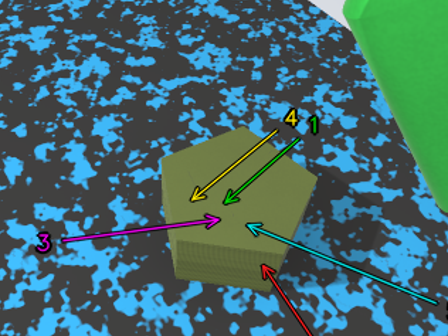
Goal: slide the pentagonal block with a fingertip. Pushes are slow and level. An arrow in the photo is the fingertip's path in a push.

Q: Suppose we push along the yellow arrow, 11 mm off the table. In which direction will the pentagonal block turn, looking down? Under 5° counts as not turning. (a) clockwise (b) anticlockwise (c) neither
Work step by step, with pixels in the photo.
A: The push goes from (276, 130) to (192, 199).
In the photo, it goes mostly left.
The center of mass is at (232, 210). Projected to the push's height, it's at (231, 214).
The push's line passes above the center of mass.
Pushing left, above the center of mass, turns it counterclockwise.
Answer: b
